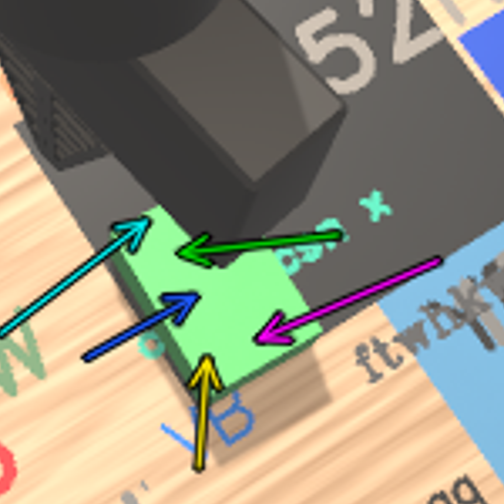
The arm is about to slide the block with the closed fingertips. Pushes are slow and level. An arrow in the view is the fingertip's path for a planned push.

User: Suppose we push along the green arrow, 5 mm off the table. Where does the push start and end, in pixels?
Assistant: From (338, 234) to (181, 253)

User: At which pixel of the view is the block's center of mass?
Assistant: (212, 289)

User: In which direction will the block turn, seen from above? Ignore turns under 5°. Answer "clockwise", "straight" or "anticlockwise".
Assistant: anticlockwise
